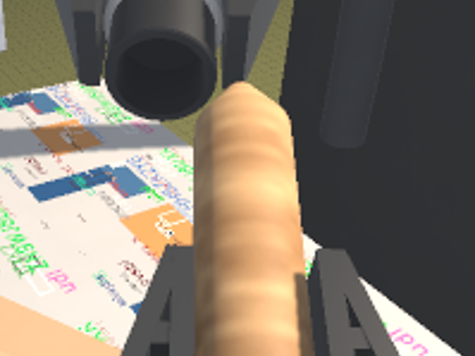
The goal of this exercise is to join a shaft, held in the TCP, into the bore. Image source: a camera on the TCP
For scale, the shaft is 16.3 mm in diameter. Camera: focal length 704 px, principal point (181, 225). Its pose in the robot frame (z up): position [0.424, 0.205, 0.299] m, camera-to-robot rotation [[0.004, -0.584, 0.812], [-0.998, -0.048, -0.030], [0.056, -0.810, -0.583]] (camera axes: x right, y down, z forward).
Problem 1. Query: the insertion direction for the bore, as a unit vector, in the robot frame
[0.98, 0.00, 0.21]
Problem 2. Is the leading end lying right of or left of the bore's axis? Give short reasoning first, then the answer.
Leading end at (240, 92), bore at (160, 78)
Gap along the axis ≈ 3.3 mm
Pushed straight in, it lands at (239, 80)
Its miss has a component of 79.1 px right
Scale that way ≈ 5.54 px/mm
Offset = 79.1 / 5.54 = 14.3 mm
Answer: right
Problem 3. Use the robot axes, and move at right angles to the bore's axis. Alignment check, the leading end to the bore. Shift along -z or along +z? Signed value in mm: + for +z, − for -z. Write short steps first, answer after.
Move right ≈ -14.3 mm, along [-0.02, -1.00, 0.08]
Move farther from the camera ≈ -0.7 mm, along [0.21, -0.08, -0.97]
z: -14.3 × 0.08 + -0.7 × -0.97 = -0.5 mm
Answer: -0.5
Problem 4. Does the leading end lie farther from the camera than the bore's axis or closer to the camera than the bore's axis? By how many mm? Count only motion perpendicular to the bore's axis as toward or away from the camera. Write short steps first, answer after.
Leading end at (240, 92), bore at (160, 78)
Gap along the axis ≈ 3.3 mm
Pushed straight in, it lands at (239, 80)
Its miss has a component of 3.1 px farther from the camera
Scale that way ≈ 4.56 px/mm
Offset = 3.1 / 4.56 = 0.7 mm
Answer: farther, 0.7 mm
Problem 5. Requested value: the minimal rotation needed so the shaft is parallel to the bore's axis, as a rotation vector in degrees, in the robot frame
[0, 4, 0]
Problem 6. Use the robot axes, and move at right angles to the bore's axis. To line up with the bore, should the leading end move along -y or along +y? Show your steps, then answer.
Move right ≈ -14.3 mm, along [-0.02, -1.00, 0.08]
Move farther from the camera ≈ -0.7 mm, along [0.21, -0.08, -0.97]
y: -14.3 × -1.0 + -0.7 × -0.08 = 14.4 mm
Answer: +y
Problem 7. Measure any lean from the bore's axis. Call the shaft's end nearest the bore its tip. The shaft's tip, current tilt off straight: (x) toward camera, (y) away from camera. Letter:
x
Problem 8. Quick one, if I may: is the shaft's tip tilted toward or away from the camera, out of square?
Toward
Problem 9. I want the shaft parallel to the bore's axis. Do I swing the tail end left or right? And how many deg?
0 degrees
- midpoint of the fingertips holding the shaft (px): (249, 279)
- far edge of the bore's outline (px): (162, 115)
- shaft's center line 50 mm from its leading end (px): (251, 344)
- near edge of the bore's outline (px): (158, 38)
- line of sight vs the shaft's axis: 42 degrees
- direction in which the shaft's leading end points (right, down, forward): [0.02, -0.79, 0.61]
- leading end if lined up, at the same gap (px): (159, 89)
